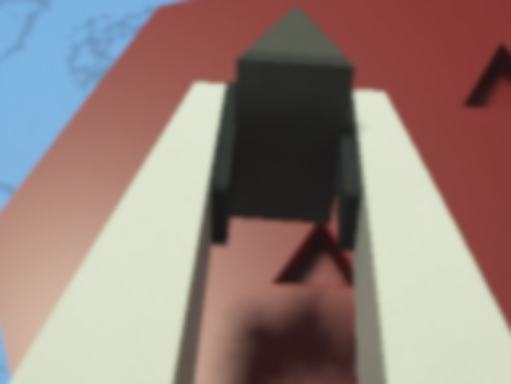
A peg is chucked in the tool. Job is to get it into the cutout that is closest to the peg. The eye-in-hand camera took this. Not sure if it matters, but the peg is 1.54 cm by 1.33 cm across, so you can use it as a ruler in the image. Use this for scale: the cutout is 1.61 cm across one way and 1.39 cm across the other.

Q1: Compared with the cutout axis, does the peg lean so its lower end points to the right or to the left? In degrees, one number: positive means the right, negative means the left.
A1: -1

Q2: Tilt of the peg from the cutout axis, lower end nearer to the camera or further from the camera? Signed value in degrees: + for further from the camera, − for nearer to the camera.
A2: -10

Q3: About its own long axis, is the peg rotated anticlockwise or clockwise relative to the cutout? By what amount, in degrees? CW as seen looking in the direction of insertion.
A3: 0°

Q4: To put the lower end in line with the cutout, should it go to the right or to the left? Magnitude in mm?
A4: 8 mm right

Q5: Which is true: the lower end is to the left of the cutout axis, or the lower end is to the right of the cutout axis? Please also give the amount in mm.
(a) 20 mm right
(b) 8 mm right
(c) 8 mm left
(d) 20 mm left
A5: c

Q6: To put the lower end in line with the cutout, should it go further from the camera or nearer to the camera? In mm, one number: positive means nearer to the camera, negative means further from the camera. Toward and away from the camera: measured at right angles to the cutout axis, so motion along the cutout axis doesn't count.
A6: -5

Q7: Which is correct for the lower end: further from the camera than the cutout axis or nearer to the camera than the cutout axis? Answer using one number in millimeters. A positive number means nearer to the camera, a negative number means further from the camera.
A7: 5

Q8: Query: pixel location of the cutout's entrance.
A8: (320, 261)

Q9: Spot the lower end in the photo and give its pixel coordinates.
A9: (280, 203)

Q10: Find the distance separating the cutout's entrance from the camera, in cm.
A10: 16.4 cm

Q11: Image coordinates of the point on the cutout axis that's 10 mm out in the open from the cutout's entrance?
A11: (324, 233)

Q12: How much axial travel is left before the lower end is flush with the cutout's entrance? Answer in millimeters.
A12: 25 mm

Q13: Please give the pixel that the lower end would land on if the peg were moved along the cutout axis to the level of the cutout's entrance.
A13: (275, 281)

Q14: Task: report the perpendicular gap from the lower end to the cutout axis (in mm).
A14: 9
